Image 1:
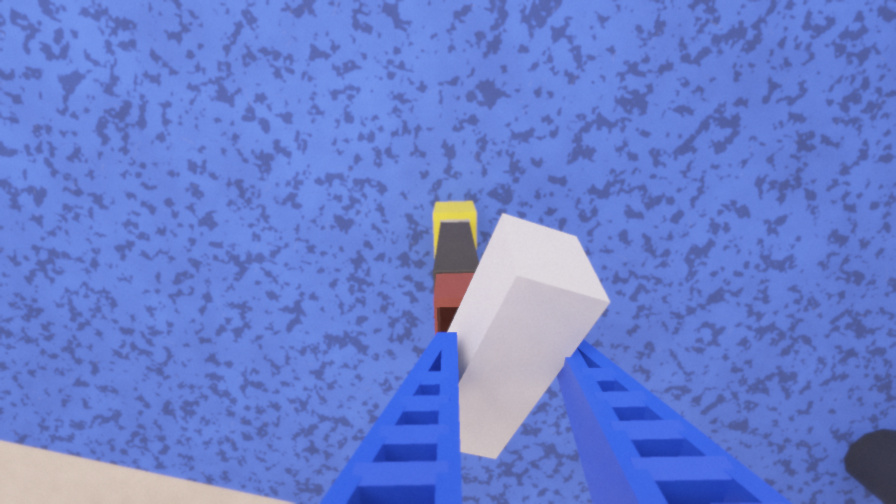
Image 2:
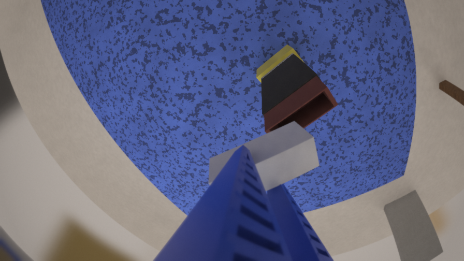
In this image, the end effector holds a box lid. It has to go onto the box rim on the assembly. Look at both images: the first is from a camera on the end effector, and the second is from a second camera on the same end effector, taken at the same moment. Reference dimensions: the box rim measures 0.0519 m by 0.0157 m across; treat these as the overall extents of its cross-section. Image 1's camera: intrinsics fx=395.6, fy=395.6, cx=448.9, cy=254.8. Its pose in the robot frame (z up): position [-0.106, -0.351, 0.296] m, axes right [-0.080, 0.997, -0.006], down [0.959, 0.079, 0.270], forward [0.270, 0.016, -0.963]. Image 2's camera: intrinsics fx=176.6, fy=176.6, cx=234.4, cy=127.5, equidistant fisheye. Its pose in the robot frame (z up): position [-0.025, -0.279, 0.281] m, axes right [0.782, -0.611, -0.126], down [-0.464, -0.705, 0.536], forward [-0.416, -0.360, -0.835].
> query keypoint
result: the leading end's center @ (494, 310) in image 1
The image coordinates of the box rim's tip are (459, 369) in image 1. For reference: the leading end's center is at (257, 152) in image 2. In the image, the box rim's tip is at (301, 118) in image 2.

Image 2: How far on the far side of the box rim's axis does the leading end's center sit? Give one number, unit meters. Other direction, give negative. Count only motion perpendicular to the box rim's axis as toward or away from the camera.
+0.0061
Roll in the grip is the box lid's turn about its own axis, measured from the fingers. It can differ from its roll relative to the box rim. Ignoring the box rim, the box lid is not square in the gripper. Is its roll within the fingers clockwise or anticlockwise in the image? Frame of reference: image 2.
Clockwise
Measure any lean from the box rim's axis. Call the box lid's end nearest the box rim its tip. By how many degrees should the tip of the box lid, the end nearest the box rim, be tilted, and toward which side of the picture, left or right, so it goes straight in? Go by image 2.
16° to the right
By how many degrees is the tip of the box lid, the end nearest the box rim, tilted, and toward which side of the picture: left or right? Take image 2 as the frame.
16° to the left
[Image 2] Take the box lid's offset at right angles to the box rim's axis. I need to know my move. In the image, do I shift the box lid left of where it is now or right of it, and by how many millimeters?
Right of it, 31.3 mm
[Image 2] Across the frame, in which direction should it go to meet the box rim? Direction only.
right
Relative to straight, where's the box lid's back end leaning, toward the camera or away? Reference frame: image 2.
It's leaning toward the camera.
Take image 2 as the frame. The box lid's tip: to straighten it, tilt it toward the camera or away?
Toward, by 8°.
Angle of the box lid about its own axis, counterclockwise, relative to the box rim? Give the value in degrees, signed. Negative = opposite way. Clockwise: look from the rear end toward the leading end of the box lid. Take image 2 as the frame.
-21
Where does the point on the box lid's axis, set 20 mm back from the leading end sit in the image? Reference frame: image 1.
(502, 369)
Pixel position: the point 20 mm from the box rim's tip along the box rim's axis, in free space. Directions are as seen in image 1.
(460, 407)
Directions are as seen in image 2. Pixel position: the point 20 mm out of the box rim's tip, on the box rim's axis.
(308, 135)
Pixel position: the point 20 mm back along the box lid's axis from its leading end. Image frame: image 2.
(265, 171)
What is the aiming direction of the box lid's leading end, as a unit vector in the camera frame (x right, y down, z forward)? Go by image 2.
[-0.10, -0.36, 0.93]
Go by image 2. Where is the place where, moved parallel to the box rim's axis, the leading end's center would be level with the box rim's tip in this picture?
(258, 133)
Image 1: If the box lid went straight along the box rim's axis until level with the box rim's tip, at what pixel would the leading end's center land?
(487, 283)
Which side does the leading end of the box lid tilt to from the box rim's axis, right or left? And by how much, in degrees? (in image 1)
Right, 2°
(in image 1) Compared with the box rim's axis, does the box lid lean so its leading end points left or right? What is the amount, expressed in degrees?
Right, 2°
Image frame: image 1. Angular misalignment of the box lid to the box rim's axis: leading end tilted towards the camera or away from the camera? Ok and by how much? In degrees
Towards, 17°
